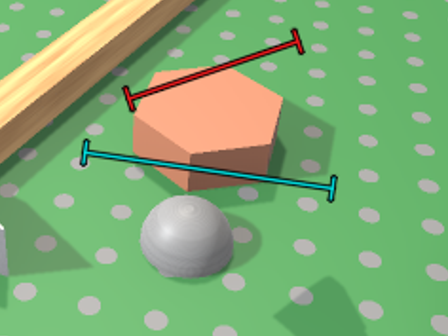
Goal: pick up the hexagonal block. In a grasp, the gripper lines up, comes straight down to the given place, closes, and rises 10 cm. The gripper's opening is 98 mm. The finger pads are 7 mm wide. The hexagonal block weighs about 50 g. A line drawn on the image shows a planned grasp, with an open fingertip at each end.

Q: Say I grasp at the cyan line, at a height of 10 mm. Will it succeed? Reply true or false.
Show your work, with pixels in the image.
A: Open fingertips: (85, 152) and (332, 188)
Way in: clear.
The fingers overlap it by 10 mm from their tips.
They meet a corner or a slope.
That's too steep for friction to hold.
Answer: false
